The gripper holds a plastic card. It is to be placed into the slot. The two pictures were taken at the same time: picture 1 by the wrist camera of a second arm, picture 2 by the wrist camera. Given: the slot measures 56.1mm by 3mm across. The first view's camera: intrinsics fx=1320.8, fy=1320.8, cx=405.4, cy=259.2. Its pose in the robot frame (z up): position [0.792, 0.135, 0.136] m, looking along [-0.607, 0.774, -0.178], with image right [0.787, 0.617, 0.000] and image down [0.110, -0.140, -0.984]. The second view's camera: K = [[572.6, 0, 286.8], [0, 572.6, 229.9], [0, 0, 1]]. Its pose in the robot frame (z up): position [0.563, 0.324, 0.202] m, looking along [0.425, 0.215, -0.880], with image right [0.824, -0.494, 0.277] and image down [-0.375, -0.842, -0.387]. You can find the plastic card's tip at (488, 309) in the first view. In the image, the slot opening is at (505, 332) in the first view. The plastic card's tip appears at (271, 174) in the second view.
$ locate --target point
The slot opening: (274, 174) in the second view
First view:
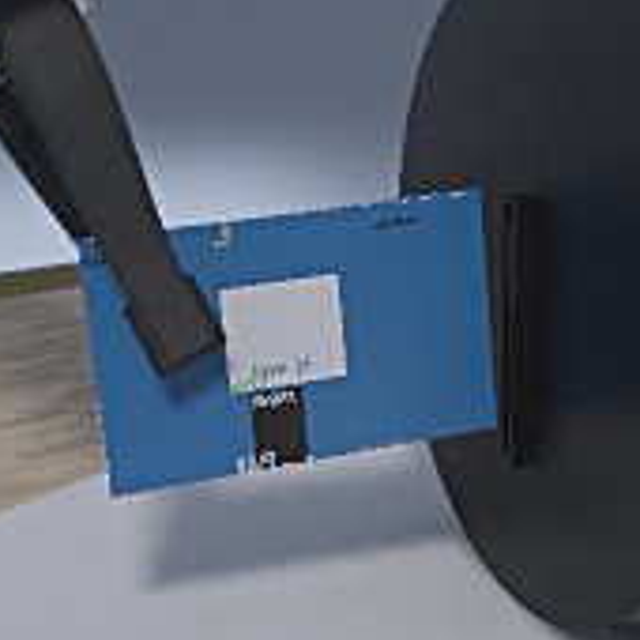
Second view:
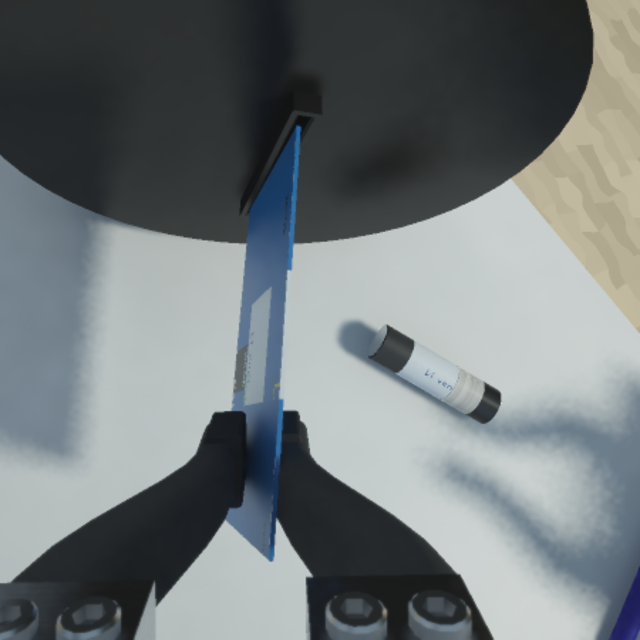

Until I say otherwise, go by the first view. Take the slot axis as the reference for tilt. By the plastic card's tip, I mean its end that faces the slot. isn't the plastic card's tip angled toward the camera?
yes
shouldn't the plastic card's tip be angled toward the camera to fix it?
no
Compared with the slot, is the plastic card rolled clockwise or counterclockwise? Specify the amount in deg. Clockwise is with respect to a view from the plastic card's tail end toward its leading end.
counterclockwise, 1.1 deg
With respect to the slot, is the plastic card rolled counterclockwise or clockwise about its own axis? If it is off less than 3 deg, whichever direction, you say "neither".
neither
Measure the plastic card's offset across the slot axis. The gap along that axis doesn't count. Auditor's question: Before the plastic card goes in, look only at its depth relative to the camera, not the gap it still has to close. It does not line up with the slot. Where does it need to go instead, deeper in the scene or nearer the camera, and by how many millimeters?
Nearer the camera, 1.0 mm
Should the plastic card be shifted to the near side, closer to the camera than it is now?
Yes
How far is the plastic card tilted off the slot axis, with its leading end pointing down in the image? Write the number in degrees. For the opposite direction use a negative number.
-3.5
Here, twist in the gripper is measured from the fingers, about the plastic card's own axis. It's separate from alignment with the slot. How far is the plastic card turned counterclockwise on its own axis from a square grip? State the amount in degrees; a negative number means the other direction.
-14.3
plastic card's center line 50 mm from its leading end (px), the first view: (267, 344)
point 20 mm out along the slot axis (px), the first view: (421, 340)
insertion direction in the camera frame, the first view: [0.93, -0.07, 0.37]
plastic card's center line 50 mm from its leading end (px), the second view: (255, 365)
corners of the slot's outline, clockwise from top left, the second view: (299, 116), (311, 118), (256, 216), (247, 215)
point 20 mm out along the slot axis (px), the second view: (275, 240)
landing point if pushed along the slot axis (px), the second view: (271, 164)
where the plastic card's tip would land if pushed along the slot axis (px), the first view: (500, 308)
